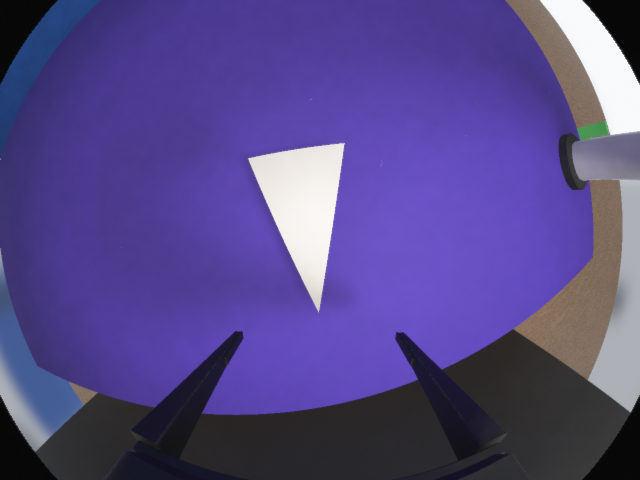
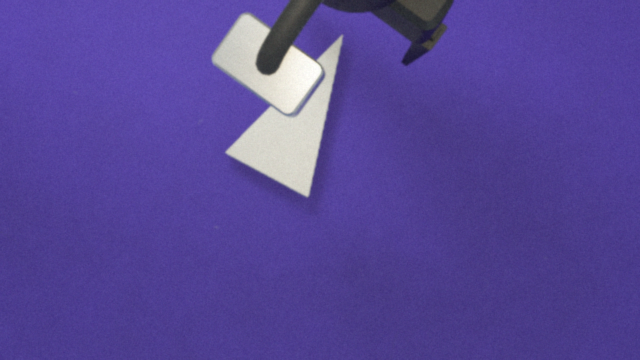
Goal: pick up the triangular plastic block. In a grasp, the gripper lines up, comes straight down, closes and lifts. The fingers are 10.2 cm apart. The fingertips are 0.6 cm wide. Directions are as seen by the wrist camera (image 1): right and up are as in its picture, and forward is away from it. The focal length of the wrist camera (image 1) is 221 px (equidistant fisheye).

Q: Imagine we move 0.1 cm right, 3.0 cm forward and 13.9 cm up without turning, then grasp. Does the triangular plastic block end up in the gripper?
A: No

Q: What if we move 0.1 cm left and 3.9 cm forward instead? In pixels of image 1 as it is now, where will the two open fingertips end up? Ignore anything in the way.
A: [257, 315] and [379, 316]

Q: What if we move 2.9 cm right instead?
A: [285, 337] and [432, 330]

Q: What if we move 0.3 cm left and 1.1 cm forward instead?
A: [244, 328] and [387, 330]

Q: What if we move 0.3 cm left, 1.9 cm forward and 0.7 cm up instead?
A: [247, 315] and [384, 317]

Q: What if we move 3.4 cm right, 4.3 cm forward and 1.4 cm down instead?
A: [299, 331] and [414, 326]

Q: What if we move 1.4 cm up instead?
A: [241, 315] and [397, 316]

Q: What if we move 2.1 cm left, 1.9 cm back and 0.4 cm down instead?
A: [204, 347] and [371, 357]

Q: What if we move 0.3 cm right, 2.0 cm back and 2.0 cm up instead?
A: [233, 317] and [414, 317]
